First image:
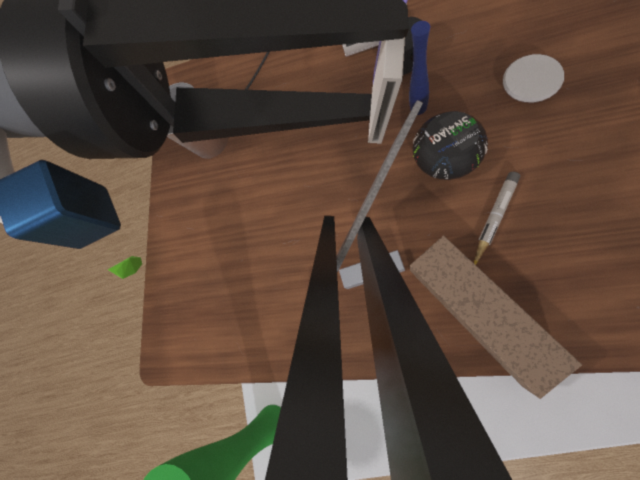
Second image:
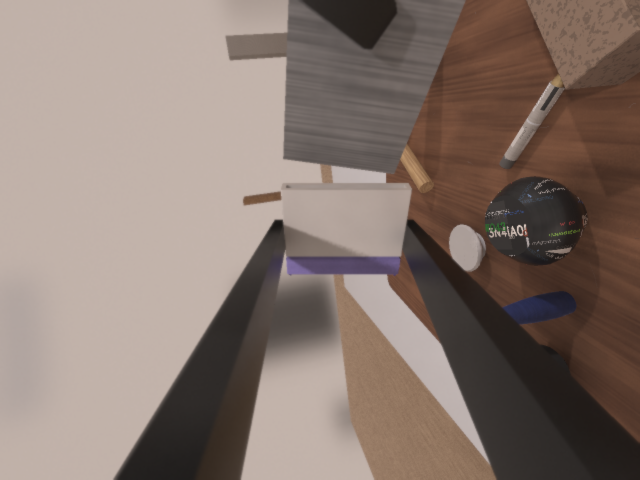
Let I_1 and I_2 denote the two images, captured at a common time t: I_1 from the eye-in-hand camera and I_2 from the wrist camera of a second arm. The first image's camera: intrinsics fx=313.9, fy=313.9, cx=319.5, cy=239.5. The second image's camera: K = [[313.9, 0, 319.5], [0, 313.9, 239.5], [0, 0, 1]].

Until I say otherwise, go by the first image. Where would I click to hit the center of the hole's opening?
(382, 116)
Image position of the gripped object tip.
(405, 126)
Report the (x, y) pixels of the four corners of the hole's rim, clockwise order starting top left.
(387, 81), (396, 81), (378, 141), (371, 141)
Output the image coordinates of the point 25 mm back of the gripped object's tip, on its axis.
(381, 174)
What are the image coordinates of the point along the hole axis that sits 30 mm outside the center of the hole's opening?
(377, 177)
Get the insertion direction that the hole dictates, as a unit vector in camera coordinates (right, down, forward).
[0.10, -0.98, 0.15]
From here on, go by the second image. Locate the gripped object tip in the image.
(339, 165)
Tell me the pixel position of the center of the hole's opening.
(345, 186)
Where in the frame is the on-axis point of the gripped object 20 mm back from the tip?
(347, 125)
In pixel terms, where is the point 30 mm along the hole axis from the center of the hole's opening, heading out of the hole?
(349, 110)
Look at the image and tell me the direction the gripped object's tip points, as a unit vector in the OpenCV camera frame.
[-0.12, 0.58, 0.80]
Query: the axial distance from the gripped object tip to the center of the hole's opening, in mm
5.4 mm
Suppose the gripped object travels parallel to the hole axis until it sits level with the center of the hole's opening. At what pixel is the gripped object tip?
(338, 176)
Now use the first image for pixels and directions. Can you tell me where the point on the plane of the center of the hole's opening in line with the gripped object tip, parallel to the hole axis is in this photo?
(406, 115)
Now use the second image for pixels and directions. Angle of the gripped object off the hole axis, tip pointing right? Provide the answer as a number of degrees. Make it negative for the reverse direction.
-9
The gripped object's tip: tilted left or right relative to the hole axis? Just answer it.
left
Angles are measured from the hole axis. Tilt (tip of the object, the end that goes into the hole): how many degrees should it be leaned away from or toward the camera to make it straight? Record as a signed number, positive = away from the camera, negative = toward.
-21°
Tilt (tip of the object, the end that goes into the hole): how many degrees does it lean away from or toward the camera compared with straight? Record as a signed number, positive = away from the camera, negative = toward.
21°
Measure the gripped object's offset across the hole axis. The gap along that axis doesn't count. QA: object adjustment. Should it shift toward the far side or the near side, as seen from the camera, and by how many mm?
Near side, 10.6 mm
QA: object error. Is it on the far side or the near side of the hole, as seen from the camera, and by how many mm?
Far side, 10.6 mm
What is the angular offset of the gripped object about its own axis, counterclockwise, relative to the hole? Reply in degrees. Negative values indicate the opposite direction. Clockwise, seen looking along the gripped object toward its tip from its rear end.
-2
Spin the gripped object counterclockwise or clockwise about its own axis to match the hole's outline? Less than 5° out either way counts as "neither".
neither
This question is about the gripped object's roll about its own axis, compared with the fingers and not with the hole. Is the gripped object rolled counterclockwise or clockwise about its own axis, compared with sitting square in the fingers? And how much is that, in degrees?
counterclockwise, 2°
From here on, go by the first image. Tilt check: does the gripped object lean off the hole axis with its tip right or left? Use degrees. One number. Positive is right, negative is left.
22
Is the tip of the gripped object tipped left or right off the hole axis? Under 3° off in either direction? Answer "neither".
right
